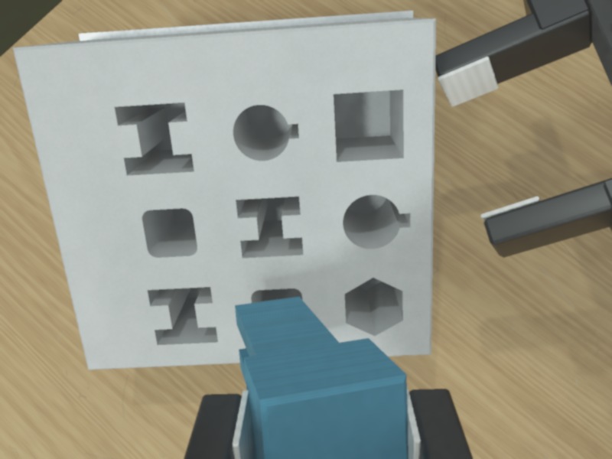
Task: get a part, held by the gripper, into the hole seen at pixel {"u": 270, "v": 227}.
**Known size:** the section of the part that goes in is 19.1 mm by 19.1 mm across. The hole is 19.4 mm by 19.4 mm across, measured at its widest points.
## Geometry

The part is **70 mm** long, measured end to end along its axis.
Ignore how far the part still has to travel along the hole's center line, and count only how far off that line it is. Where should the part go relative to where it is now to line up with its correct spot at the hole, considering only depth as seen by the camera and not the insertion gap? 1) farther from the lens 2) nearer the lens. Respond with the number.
2
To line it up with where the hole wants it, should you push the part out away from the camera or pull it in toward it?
Pull in
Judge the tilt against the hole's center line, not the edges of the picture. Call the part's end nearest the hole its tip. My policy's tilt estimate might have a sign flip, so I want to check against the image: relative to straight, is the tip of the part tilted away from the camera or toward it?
The tip is tilted away from the camera.
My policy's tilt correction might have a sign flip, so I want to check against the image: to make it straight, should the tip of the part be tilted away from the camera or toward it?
The tip should be tilted toward the camera.
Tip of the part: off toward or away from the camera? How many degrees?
Away, 14°
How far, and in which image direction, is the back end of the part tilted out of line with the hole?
13° to the right
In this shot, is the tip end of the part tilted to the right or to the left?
It's tilted to the left.
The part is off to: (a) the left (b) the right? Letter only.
b
